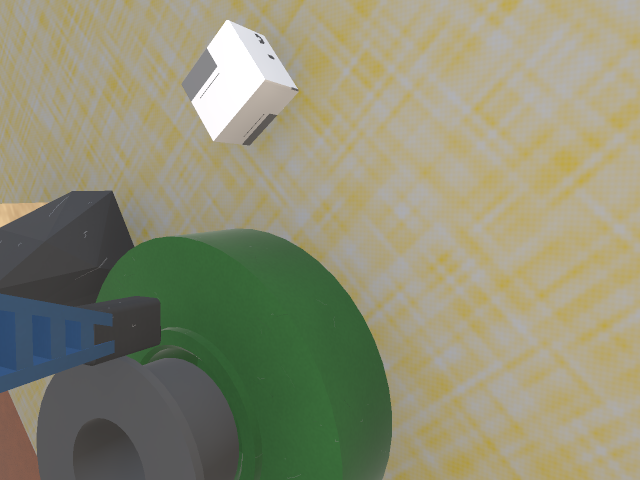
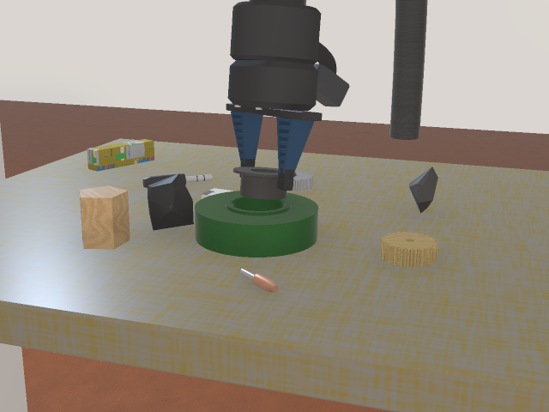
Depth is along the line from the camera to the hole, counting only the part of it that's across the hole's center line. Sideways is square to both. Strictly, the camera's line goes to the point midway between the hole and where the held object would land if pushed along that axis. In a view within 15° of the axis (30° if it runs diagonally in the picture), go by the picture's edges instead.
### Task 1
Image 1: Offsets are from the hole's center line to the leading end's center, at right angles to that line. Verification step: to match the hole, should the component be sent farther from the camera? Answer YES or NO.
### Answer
YES
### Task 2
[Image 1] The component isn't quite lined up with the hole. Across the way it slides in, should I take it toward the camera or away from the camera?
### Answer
away
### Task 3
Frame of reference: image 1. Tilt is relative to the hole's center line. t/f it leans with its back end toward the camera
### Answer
true
